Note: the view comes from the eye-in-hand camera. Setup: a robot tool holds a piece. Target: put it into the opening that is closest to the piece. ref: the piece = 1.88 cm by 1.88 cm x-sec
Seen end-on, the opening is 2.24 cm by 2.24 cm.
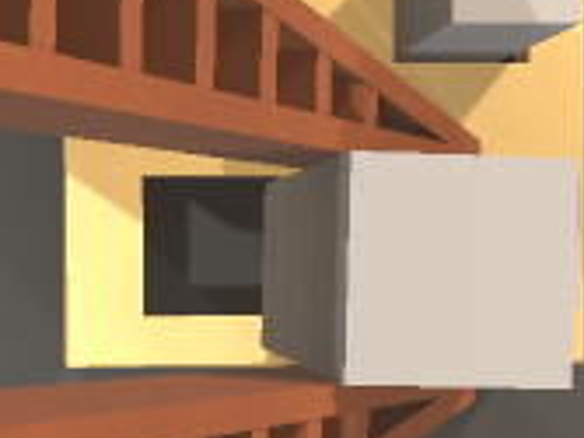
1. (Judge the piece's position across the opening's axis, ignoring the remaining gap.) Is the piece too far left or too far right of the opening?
right

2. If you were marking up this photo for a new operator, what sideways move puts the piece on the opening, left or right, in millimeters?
Left, 8.6 mm

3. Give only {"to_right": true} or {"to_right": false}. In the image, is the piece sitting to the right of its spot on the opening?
{"to_right": true}

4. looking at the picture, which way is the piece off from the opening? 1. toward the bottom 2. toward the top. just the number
1

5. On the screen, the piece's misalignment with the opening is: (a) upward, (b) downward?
(b) downward

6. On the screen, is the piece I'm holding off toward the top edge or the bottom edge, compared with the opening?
bottom
